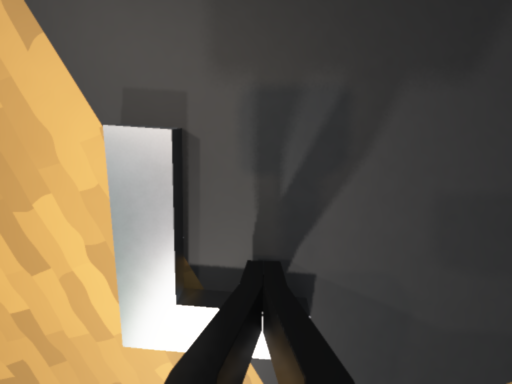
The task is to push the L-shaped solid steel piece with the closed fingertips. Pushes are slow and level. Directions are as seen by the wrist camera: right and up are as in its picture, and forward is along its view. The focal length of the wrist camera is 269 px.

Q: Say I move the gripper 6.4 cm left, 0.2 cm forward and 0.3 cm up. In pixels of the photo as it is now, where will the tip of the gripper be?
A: (132, 275)

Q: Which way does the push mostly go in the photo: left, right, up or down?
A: left

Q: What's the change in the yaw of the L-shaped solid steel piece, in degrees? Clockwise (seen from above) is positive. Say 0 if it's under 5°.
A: 0
